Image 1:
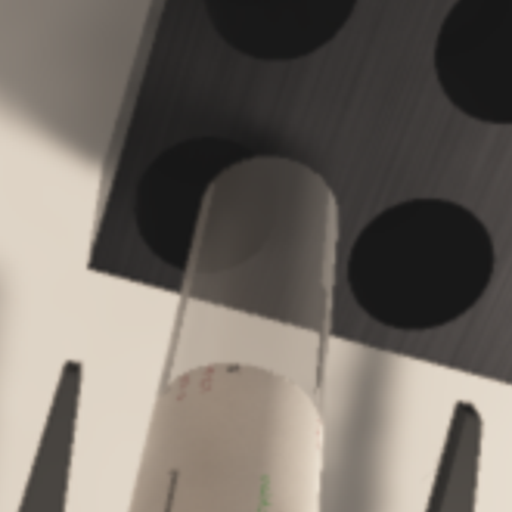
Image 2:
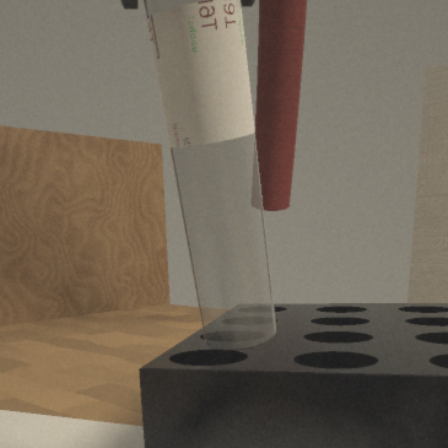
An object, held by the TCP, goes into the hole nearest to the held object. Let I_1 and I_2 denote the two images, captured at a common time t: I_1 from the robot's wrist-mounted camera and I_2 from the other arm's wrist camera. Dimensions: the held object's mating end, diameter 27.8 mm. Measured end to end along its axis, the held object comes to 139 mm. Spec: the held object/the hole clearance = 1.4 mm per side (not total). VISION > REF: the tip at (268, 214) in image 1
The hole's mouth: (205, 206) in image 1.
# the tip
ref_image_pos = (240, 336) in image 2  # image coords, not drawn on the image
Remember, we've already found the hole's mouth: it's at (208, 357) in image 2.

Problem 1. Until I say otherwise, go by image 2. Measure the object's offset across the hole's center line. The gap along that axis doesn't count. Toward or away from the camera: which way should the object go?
Toward the camera
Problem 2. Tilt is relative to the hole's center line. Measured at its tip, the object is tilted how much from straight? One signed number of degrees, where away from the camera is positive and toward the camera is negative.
+12.4°
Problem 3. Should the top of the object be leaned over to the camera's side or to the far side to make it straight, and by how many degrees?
To the far side, 12.4 degrees.
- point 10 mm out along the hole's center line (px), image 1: (207, 222)
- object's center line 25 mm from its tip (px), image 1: (258, 280)
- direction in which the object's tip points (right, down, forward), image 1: [0.23, -0.61, 0.76]
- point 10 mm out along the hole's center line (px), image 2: (207, 331)
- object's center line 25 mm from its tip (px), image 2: (231, 273)
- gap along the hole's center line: 7.3 mm
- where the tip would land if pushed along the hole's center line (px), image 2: (240, 355)
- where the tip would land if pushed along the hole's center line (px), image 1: (266, 202)
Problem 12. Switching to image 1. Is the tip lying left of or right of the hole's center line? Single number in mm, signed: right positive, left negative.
12.7
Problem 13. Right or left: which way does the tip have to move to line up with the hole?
left
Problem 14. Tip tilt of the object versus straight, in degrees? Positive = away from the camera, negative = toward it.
-10.1°
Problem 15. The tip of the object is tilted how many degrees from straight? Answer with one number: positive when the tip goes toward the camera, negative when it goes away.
+10.1°
